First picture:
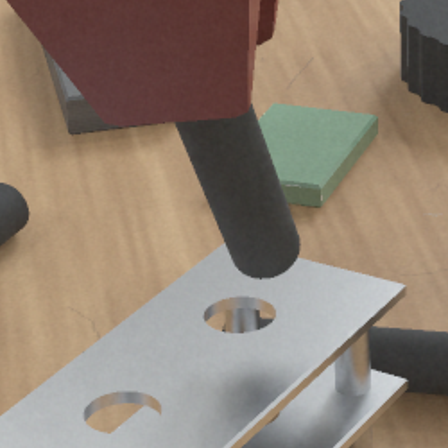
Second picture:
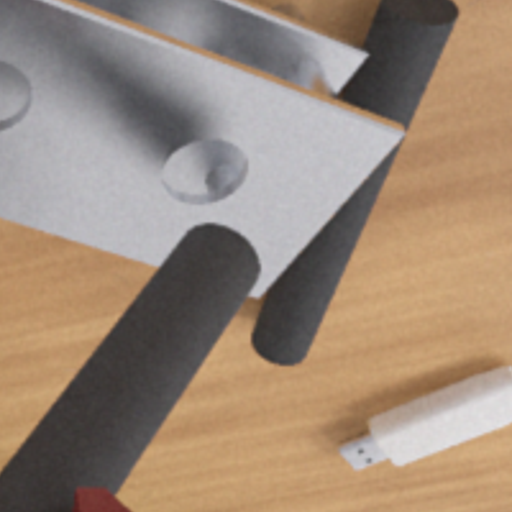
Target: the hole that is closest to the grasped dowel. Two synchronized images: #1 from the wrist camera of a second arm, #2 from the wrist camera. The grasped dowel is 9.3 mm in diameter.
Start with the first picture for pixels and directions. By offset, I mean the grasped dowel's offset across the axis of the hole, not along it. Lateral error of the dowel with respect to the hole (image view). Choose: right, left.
Right
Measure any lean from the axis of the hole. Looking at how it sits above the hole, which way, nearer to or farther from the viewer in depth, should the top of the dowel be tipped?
Away from the viewer
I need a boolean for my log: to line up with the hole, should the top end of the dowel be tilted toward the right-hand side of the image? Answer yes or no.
yes
